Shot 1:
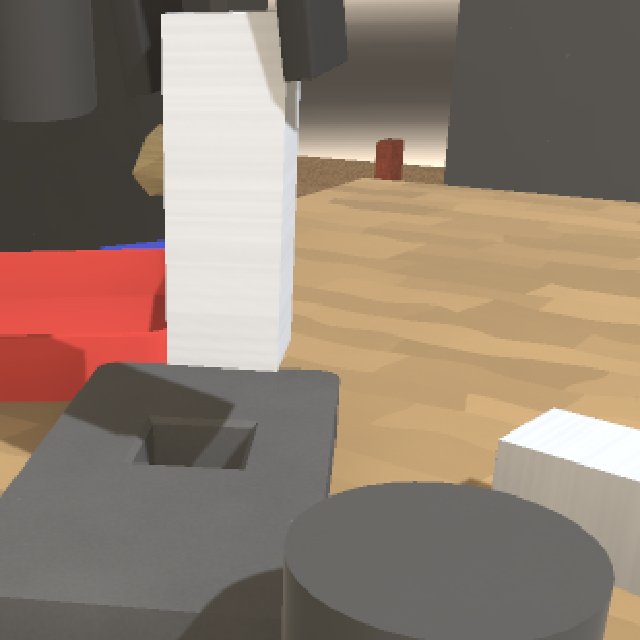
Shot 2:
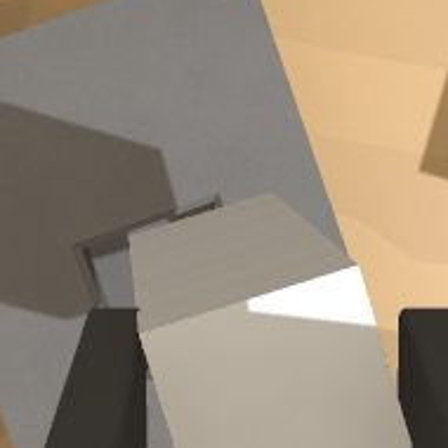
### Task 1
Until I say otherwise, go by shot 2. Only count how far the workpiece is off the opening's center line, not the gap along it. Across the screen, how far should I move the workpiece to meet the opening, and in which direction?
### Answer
6.5 mm to the left
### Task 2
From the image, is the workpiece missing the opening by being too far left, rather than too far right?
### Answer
No
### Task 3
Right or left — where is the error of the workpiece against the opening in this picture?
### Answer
Right
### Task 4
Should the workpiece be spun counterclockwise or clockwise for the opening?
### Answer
Counterclockwise
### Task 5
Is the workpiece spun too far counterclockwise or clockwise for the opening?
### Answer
Clockwise
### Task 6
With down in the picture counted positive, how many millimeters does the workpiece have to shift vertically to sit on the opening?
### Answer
5.0 mm
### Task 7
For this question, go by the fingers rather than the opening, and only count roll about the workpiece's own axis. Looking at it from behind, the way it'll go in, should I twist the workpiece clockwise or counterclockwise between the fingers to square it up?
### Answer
clockwise
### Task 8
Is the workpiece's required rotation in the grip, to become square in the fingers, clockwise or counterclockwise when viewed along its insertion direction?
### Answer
Clockwise
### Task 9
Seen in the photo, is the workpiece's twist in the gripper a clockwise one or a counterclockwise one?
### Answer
It's a counterclockwise twist.
